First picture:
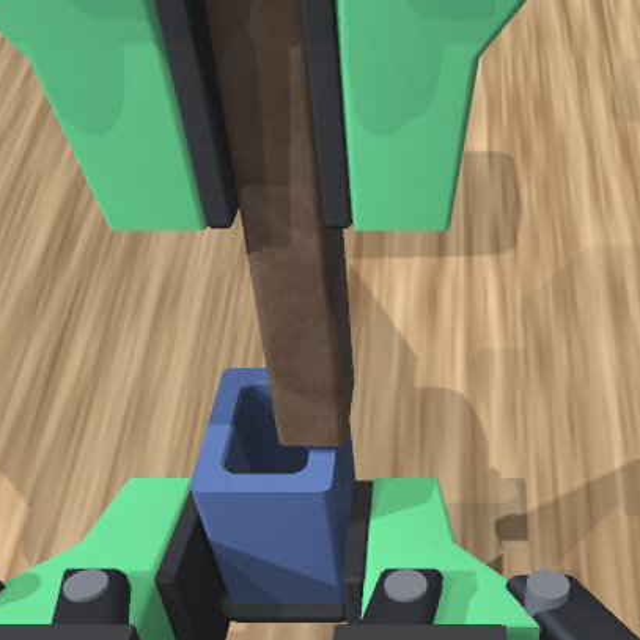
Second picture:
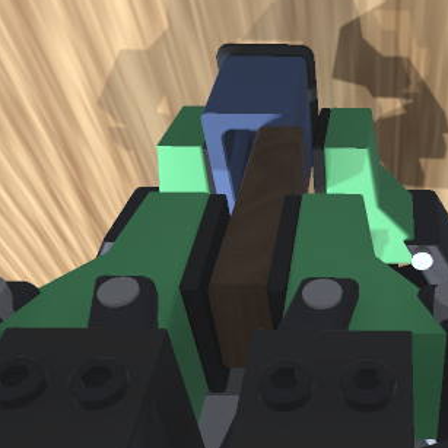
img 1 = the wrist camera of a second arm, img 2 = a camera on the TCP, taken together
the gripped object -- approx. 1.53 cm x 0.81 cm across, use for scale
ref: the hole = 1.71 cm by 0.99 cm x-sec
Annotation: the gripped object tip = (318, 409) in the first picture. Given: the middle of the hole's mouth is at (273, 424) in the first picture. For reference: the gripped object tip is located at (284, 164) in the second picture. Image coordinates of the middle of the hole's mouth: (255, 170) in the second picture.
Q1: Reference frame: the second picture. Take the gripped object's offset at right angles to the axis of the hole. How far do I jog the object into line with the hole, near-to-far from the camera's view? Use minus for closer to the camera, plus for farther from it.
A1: +3.5 mm
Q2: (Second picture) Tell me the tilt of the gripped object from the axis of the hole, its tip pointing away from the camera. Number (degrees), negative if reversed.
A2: 5
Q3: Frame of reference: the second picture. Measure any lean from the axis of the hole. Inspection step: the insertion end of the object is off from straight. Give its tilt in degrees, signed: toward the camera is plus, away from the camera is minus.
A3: -5°
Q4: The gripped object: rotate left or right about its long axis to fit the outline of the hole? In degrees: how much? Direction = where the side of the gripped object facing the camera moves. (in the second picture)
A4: 0°
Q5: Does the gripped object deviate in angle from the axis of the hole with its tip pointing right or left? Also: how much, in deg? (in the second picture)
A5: right, 1°
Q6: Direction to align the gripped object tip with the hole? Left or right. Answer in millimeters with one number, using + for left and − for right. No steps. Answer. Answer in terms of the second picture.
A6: 4.7
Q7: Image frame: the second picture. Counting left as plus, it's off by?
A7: -4.7 mm
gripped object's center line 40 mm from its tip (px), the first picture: (272, 9)
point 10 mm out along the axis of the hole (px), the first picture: (258, 355)
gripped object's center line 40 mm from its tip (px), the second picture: (250, 309)
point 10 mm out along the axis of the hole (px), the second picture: (247, 203)
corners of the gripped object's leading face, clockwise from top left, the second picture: (256, 125), (303, 126), (309, 200), (266, 200)
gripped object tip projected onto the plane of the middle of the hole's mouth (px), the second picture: (284, 162)
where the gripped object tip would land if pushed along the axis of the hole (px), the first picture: (319, 414)
